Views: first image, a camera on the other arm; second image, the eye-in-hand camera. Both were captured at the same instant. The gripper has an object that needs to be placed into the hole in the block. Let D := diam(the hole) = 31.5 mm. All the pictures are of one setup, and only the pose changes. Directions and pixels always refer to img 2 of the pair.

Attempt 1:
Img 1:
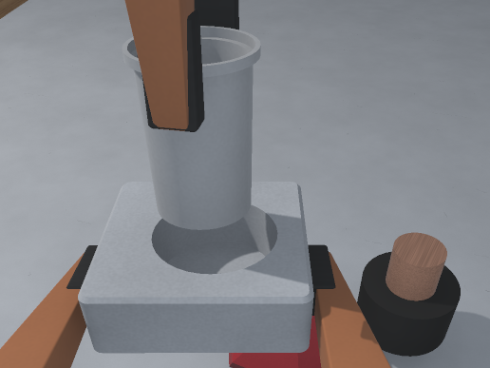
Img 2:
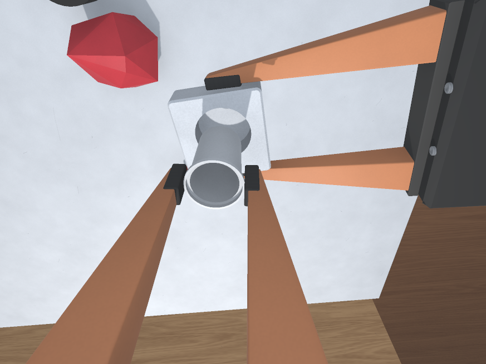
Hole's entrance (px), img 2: x=223, y=134

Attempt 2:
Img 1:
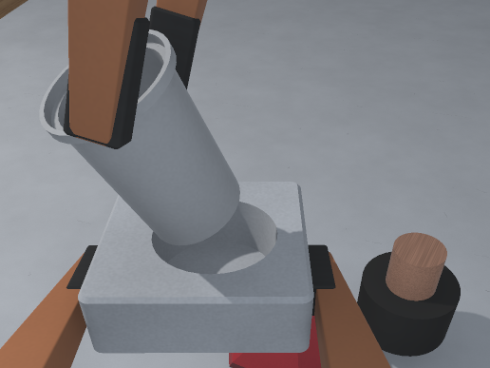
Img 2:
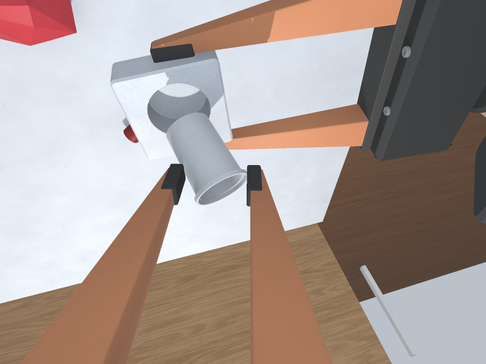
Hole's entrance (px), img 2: x=179, y=111

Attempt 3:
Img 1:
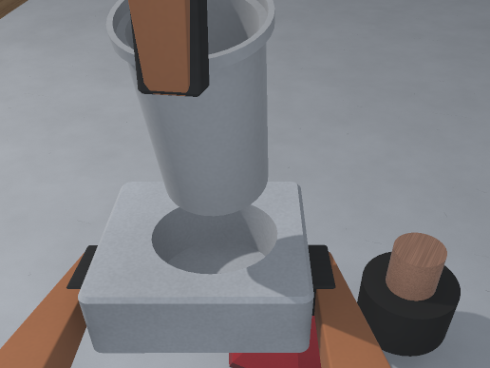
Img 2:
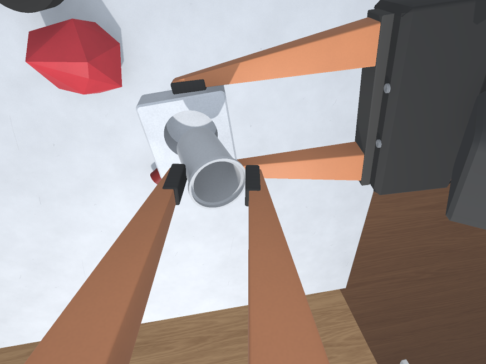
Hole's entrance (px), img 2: x=191, y=135
